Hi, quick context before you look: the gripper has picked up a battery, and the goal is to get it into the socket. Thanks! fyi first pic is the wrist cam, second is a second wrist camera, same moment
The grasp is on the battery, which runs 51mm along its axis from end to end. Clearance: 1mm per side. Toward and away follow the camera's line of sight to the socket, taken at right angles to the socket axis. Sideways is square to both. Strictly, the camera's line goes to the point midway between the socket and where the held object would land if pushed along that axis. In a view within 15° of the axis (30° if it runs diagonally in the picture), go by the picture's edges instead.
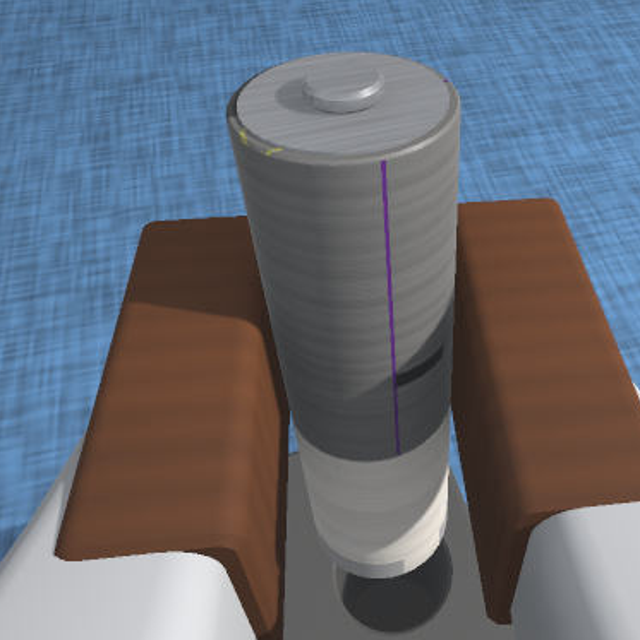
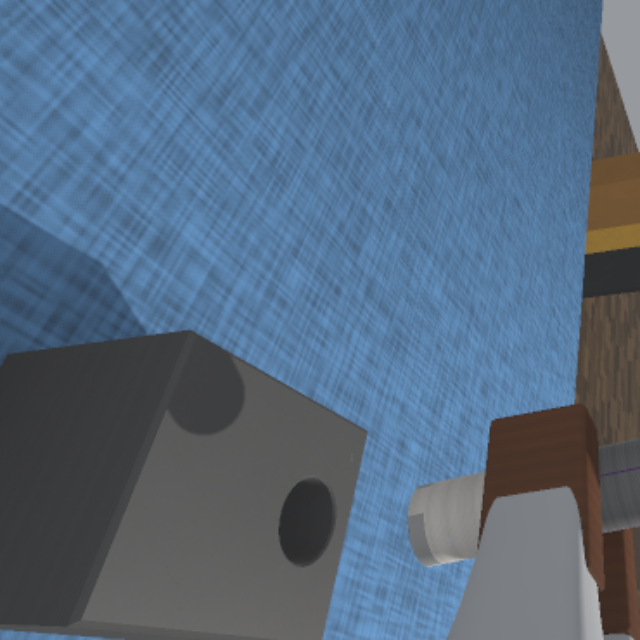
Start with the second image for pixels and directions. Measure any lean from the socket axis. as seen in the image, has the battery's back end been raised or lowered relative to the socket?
it's been raised.
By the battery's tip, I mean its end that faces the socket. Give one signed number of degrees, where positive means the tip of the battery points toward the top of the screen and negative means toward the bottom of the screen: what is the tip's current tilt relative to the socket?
-9
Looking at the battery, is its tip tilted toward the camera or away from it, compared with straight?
toward
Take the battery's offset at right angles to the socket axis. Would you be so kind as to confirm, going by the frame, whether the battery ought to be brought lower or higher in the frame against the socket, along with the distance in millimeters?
Higher, 1.4 mm
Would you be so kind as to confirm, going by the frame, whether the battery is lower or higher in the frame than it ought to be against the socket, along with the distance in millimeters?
Lower, 1.4 mm
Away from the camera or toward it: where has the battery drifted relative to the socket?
Toward it
